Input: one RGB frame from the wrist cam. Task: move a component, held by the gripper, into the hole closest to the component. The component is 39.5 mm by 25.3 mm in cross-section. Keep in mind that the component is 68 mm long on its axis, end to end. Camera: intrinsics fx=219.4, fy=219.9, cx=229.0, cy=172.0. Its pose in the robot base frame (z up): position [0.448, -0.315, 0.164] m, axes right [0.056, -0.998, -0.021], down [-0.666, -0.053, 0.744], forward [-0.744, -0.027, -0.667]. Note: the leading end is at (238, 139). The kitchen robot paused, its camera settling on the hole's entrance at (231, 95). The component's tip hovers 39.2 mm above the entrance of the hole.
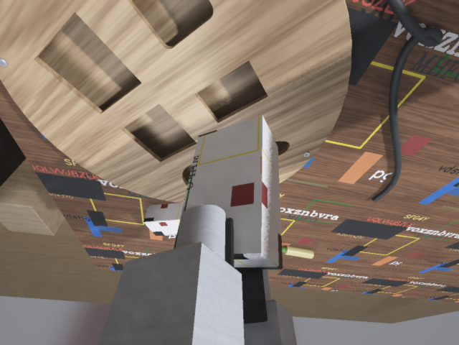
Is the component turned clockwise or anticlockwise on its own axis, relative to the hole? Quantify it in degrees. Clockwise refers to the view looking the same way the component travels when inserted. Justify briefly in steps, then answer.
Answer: Across its leading end, its midline runs from (211, 147) to (269, 131)
Matched to the hole, that would run from (212, 149) to (268, 129)
So it's rolled about 5° clockwise
Final answer: clockwise, 5°
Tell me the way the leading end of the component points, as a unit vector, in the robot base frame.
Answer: [0.16, -0.06, -0.99]
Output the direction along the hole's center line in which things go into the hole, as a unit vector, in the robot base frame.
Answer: [0.00, 0.00, -1.00]
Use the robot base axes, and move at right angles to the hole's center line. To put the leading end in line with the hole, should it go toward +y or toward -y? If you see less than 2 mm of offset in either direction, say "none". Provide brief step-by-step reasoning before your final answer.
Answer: Move to the right ≈ -4.6 mm, along [0.07, -1.00, 0.00]
Move away from the viewer ≈ -6.5 mm, along [-1.00, -0.07, 0.00]
y: -4.6 × -1.0 + -6.5 × -0.07 = 5.1 mm
Final answer: +y
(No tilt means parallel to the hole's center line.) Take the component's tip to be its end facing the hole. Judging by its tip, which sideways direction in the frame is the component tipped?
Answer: Right
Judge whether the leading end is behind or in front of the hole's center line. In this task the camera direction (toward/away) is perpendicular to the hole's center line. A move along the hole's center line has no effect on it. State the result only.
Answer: behind
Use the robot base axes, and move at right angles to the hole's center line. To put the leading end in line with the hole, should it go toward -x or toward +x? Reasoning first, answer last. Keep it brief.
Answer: Move to the right ≈ -4.6 mm, along [0.07, -1.00, 0.00]
Move away from the viewer ≈ -6.5 mm, along [-1.00, -0.07, 0.00]
x: -4.6 × 0.07 + -6.5 × -1.0 = 6.2 mm
Final answer: +x
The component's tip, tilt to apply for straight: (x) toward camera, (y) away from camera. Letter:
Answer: y
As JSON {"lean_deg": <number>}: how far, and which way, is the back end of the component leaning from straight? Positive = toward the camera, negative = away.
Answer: {"lean_deg": -9}
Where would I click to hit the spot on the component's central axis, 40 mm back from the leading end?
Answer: (233, 201)
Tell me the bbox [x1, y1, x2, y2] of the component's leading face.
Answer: [200, 115, 276, 158]
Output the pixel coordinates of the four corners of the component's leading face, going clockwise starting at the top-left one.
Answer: (200, 135), (261, 115), (276, 144), (220, 158)
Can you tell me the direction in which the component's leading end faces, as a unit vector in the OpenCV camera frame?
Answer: [0.09, -0.84, 0.54]
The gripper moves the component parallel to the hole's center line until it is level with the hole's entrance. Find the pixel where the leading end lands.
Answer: (238, 103)
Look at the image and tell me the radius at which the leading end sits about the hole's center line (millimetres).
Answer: 7.9 mm
